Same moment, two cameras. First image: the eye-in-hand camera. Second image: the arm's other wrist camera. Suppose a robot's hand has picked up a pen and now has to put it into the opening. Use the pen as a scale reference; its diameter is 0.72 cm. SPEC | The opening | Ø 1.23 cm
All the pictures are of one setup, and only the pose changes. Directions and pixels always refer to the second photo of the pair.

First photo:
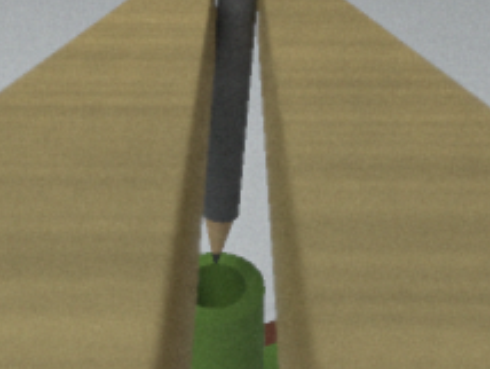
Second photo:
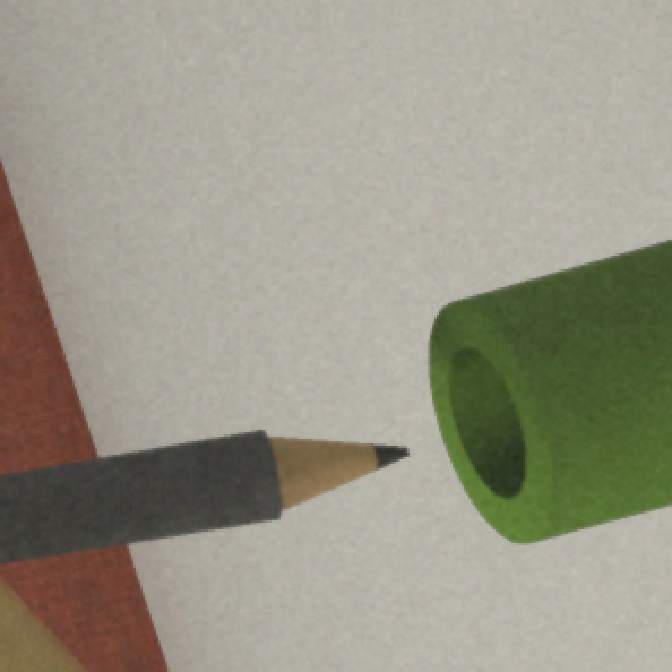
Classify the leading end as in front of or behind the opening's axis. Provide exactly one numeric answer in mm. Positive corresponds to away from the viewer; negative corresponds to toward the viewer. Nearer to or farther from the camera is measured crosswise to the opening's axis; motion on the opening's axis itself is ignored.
-2.0
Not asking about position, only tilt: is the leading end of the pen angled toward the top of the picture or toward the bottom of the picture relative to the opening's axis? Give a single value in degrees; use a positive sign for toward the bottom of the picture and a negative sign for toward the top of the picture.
6
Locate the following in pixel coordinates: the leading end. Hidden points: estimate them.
x=407, y=451
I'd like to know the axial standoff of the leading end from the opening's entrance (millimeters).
7.0 mm

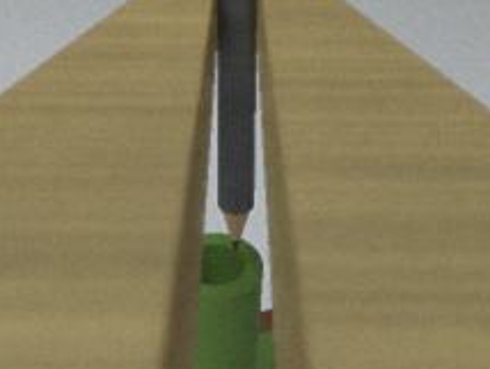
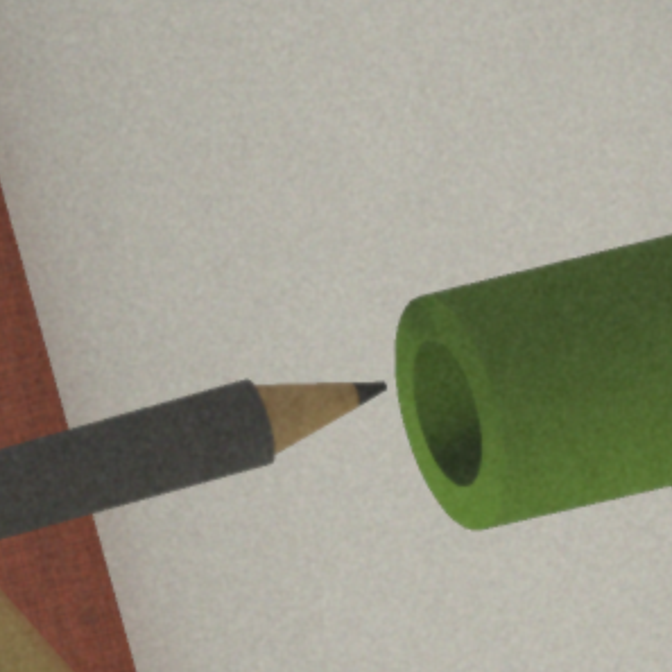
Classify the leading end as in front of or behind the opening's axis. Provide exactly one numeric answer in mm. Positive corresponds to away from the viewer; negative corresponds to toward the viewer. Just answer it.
-2.7
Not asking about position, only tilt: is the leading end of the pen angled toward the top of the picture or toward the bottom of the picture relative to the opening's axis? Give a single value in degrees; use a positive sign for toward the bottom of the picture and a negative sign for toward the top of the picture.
-2
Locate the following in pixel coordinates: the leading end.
x=385, y=386
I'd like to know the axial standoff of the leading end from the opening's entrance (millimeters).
5.1 mm

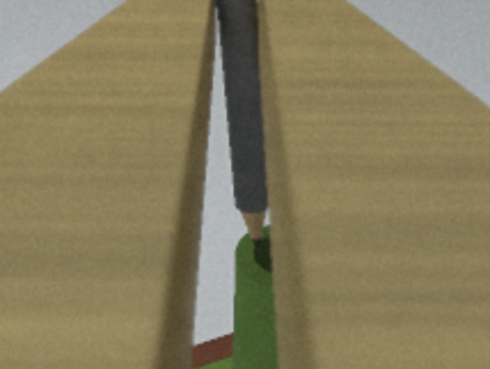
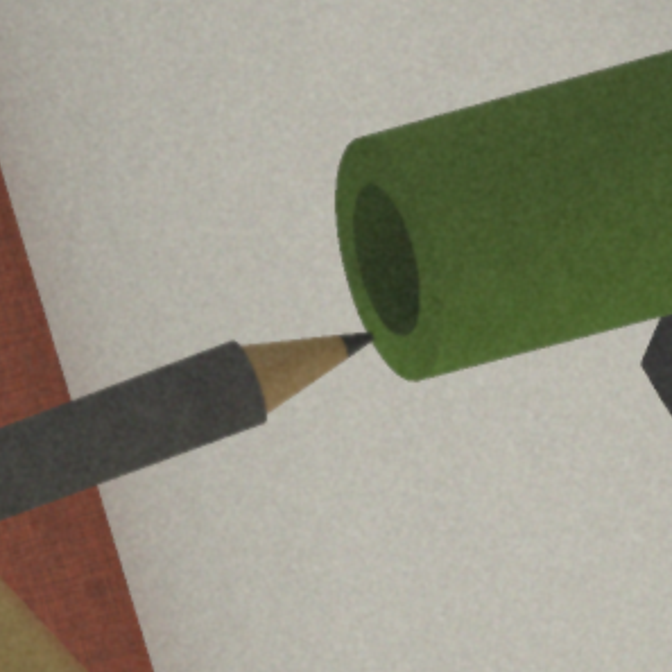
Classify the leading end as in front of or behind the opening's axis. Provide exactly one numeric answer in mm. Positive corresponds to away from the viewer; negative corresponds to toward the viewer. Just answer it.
1.0
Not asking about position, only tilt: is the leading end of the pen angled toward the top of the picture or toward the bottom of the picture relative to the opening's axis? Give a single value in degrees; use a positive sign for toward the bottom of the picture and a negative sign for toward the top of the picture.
-6
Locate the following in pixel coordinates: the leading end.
x=372, y=335
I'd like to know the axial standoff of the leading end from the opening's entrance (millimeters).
2.0 mm

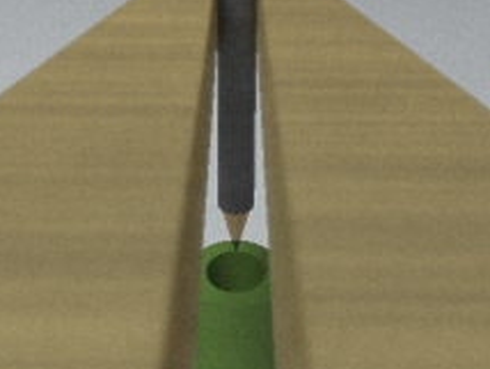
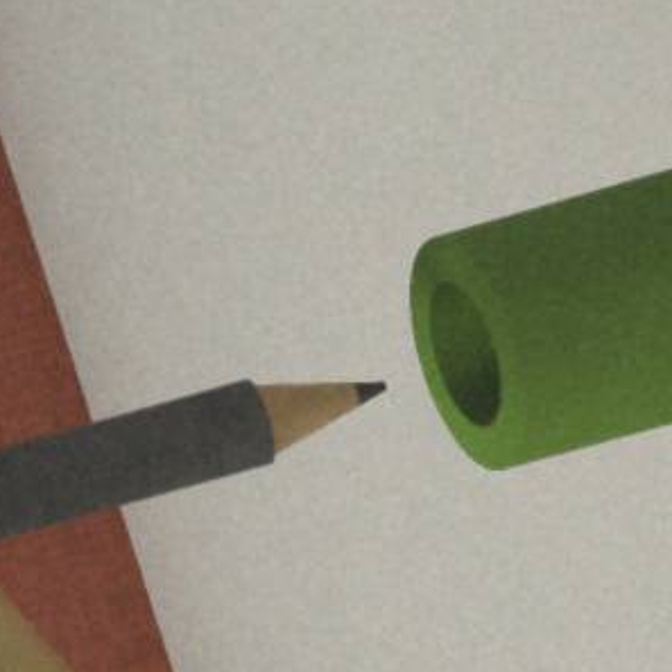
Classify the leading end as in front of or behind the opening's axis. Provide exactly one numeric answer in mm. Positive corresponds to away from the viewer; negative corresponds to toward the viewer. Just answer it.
-2.4
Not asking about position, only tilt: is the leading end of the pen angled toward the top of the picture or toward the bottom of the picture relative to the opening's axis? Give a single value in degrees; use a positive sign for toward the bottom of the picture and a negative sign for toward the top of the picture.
0
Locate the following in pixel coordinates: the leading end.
x=385, y=386
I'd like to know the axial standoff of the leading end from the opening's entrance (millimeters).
7.4 mm

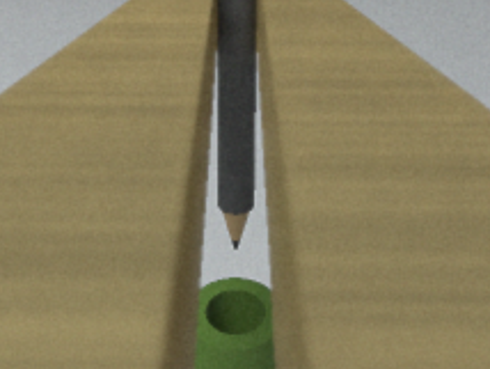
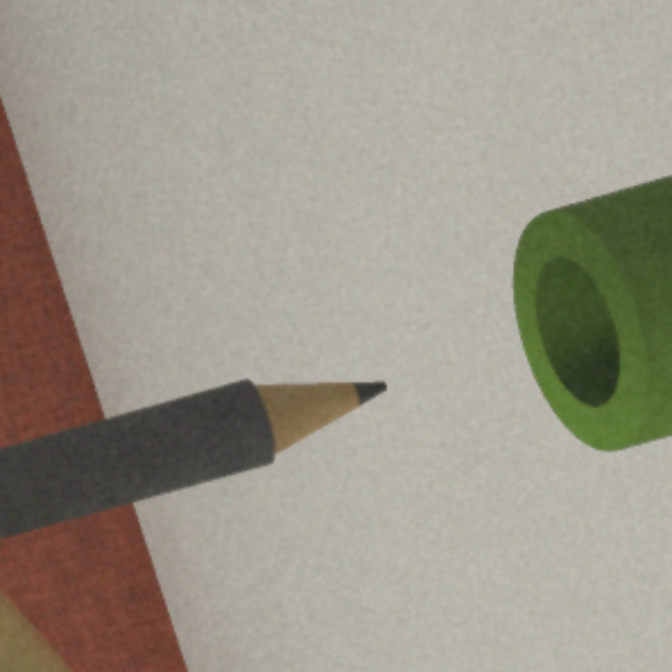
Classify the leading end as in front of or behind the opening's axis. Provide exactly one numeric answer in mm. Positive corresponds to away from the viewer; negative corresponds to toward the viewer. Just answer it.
0.0
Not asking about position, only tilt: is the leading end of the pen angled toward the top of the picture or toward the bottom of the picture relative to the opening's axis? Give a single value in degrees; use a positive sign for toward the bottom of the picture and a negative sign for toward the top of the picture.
0
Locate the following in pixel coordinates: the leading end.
x=385, y=386
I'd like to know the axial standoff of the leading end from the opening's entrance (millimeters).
15.2 mm

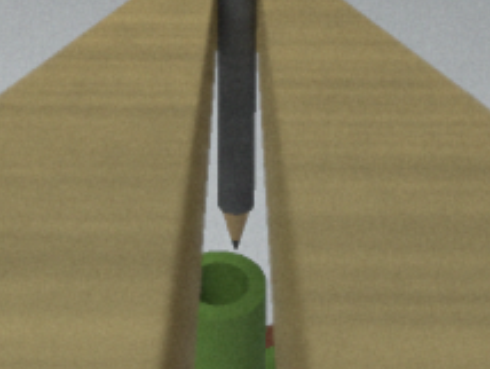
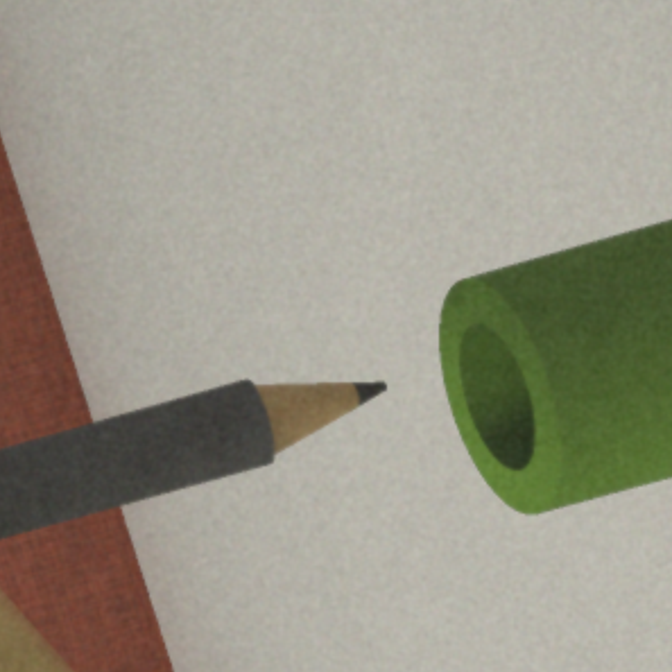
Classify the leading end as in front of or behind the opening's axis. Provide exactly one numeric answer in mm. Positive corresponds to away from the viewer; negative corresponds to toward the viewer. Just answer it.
-1.2
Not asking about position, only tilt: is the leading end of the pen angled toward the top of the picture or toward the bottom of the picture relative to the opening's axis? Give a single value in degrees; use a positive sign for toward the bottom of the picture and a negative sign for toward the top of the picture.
0
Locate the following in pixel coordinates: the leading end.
x=385, y=386
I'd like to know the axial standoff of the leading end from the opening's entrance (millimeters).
8.4 mm
